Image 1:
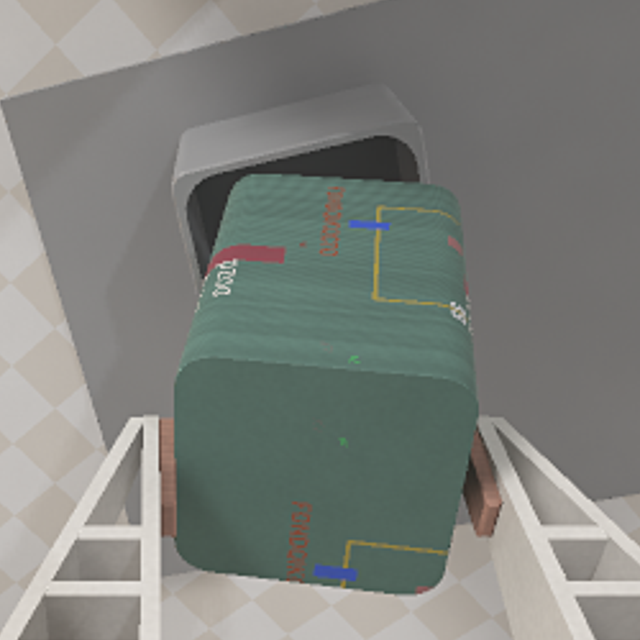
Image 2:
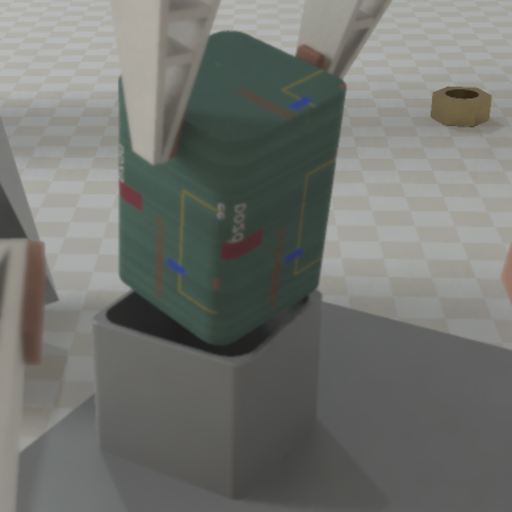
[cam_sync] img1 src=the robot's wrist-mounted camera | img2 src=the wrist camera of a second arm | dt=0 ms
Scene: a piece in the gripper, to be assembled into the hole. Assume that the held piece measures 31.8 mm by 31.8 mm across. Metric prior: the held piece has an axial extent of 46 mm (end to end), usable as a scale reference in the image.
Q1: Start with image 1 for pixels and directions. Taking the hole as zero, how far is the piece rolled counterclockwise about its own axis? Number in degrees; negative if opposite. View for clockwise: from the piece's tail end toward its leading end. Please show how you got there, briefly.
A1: Across its leading end, its midline runs from (226, 272) to (447, 289)
Matched to the hole, that would run from (229, 296) to (448, 264)
So it's rolled about 15° clockwise
=> -15
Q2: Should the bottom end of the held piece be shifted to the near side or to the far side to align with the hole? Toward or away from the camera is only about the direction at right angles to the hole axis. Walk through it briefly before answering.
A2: Image 1: leading end at (335, 281), hole at (314, 266)
Image 2: leading end at (218, 277), hole at (208, 305)
Let g be the gap along the axis, d the offset away from image 1's camera, and s the offset to the right in image 1
s ≈ 2.4 mm
In image 1 it looks 2.8 mm out along the axis: 0.32 g + 0.95 d - 0.02 s = 2.8
In image 2 it looks 5.6 mm out along the axis: 0.88 g - 0.21 d + 0.42 s = 5.6
Solving: g = 5.5 mm, d = 1.1 mm
=> near side
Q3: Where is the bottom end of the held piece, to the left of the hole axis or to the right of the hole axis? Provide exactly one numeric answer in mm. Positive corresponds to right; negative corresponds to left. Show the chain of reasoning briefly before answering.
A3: Leading end at (335, 281), hole at (314, 266)
Gap along the axis ≈ 5.5 mm
Pushed straight in, it lands at (331, 268)
Its miss has a component of 16.2 px right
Scale that way ≈ 6.79 px/mm
Offset = 16.2 / 6.79 = 2.4 mm
=> 2.4
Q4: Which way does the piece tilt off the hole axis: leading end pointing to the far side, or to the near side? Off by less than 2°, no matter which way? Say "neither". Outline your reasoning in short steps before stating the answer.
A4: If it were straight, the piece would be seen about 20° from end-on
It's seen about 29° from end-on
Its tail end leans 29 - 20 = 9° to the far side, so its leading end points to the near side
=> near side
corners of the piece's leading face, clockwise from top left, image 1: (229, 171), (465, 186), (431, 380), (223, 362)
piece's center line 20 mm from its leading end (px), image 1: (327, 356)
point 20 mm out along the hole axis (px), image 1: (325, 313)
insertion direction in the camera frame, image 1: [0.06, -0.46, 0.89]
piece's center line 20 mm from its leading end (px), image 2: (223, 198)
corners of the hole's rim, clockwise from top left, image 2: (95, 318), (181, 257), (318, 292), (240, 362)
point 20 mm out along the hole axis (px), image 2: (208, 216)
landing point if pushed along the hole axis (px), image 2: (218, 301)
